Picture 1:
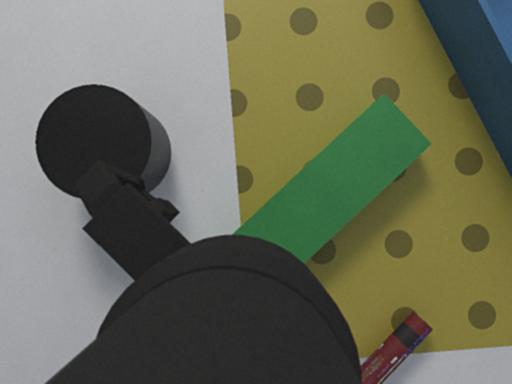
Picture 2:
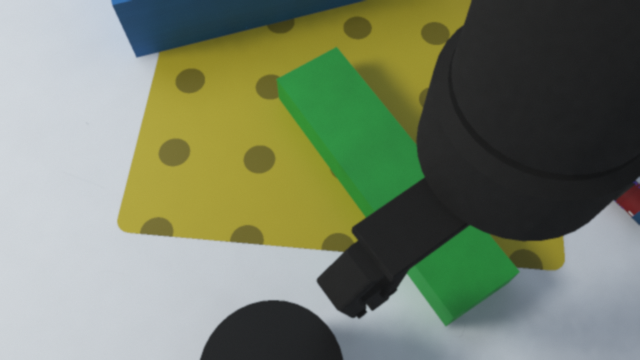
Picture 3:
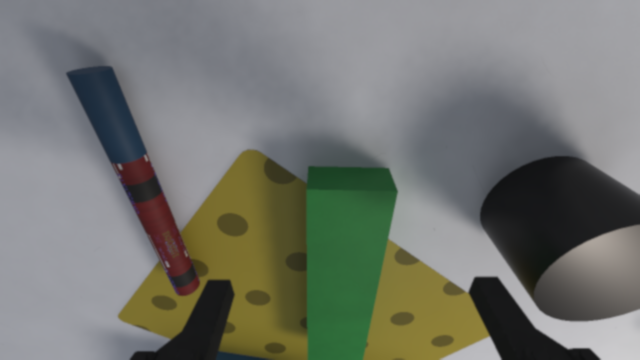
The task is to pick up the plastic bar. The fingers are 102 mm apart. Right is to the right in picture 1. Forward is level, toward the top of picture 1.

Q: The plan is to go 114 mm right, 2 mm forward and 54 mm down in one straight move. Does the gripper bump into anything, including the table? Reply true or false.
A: true
